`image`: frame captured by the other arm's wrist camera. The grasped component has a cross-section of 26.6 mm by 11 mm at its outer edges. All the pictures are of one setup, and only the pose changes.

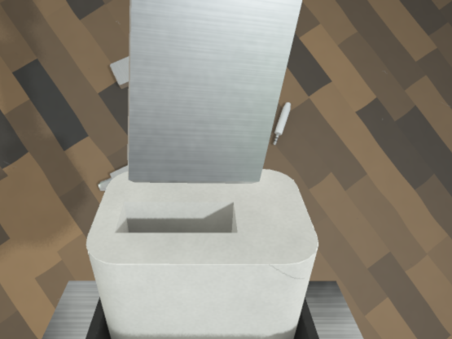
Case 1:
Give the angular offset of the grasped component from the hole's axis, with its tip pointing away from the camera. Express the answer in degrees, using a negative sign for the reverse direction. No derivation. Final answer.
-5
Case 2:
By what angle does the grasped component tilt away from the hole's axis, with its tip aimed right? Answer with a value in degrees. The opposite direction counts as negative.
-7
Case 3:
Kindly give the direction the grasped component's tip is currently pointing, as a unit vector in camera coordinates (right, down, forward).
[-0.12, 0.85, 0.51]

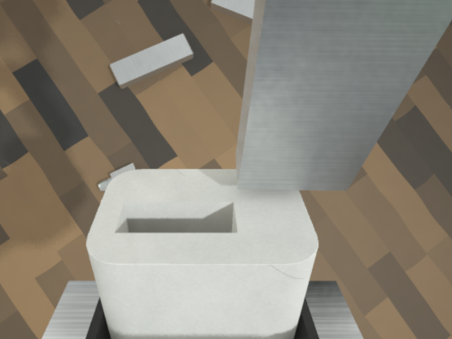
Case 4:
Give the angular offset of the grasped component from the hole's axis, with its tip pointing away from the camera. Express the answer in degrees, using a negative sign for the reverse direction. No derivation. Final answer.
20
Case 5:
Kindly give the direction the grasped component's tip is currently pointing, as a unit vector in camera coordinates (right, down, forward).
[0.01, 0.55, 0.83]

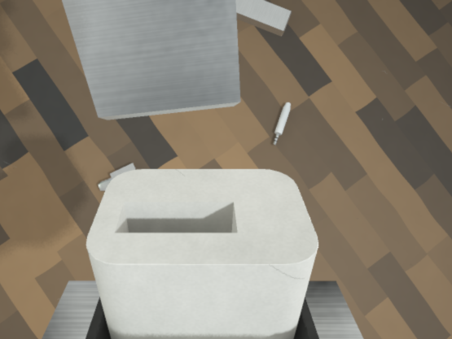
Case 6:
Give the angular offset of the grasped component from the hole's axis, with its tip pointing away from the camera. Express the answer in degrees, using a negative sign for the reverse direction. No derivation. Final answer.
0
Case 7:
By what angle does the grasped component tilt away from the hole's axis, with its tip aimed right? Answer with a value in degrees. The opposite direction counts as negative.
6
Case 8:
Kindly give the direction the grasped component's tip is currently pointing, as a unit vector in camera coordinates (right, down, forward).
[0.12, 0.80, 0.59]

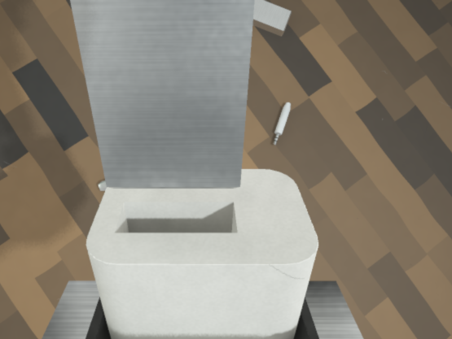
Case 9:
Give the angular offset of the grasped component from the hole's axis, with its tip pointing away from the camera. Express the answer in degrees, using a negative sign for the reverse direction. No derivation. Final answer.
0
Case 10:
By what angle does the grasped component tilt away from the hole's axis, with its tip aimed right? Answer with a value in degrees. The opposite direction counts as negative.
0
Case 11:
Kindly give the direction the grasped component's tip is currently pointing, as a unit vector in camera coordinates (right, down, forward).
[0.01, 0.81, 0.58]

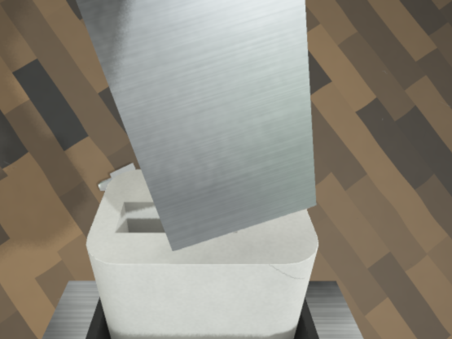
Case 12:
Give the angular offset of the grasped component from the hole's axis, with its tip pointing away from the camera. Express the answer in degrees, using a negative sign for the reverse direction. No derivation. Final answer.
-1
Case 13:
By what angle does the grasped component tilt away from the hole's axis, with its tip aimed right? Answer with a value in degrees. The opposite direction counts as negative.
13
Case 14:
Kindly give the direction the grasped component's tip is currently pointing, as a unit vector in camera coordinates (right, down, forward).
[0.23, 0.80, 0.56]

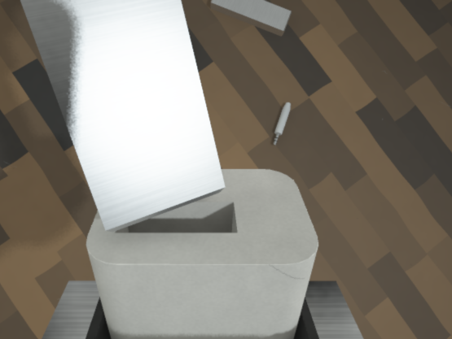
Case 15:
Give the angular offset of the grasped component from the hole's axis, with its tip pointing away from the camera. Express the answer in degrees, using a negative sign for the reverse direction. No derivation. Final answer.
-18
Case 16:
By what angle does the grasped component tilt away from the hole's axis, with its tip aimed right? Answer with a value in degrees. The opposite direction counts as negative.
12
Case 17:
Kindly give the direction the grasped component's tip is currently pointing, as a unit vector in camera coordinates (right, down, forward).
[0.24, 0.92, 0.31]

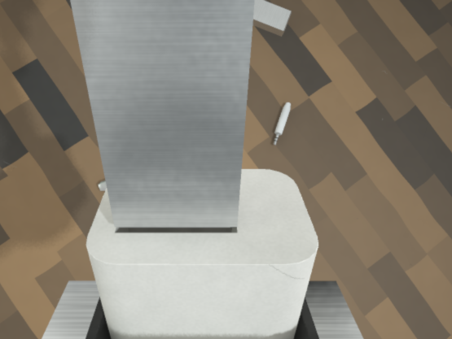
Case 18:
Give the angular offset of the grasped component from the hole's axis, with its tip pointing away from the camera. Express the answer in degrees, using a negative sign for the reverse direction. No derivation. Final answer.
0
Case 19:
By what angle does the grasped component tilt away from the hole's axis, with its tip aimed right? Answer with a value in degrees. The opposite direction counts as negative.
0
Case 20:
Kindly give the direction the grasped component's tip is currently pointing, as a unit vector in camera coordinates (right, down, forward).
[0.01, 0.81, 0.59]
